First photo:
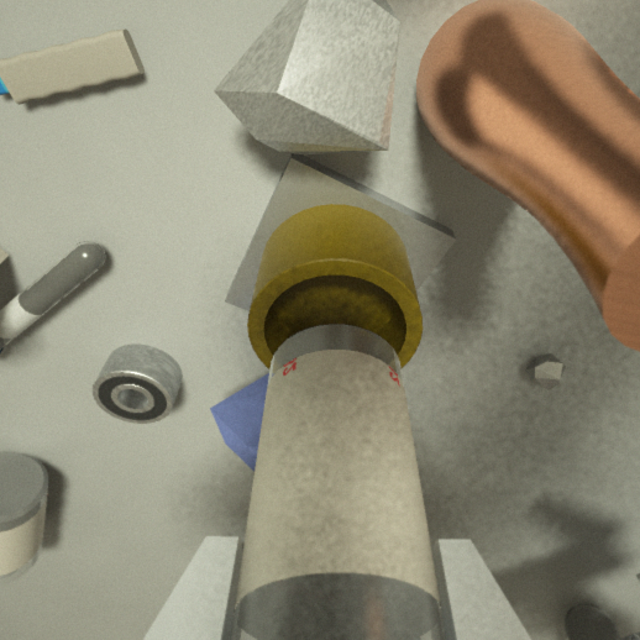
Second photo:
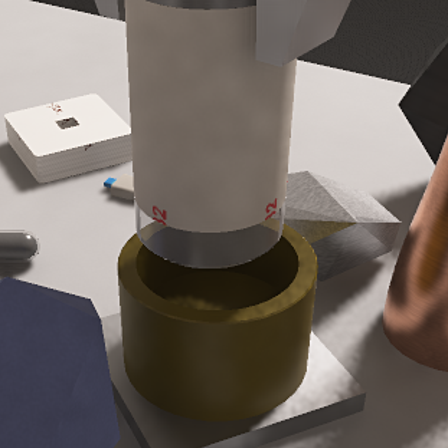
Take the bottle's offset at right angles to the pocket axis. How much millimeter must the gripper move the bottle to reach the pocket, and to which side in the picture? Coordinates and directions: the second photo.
2.0 mm to the right
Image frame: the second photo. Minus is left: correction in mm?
2.0 mm
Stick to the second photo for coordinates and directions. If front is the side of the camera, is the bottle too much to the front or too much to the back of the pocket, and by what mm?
Too much to the front, 2.8 mm.
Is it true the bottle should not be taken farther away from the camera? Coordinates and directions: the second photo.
No
